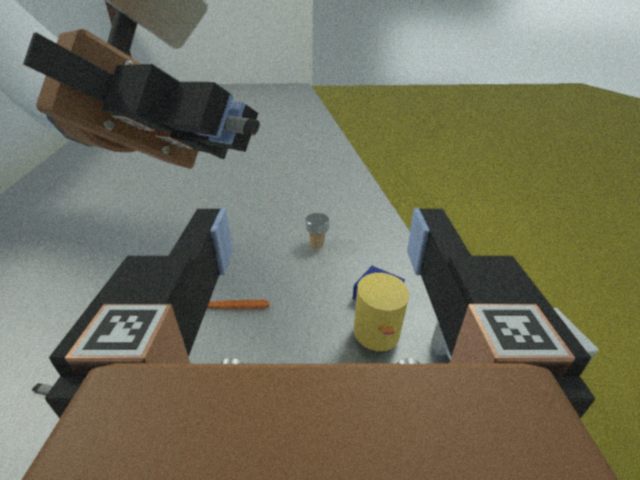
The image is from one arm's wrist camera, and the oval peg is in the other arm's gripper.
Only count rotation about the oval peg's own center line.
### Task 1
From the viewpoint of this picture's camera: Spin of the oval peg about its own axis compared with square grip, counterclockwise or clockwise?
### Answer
Clockwise
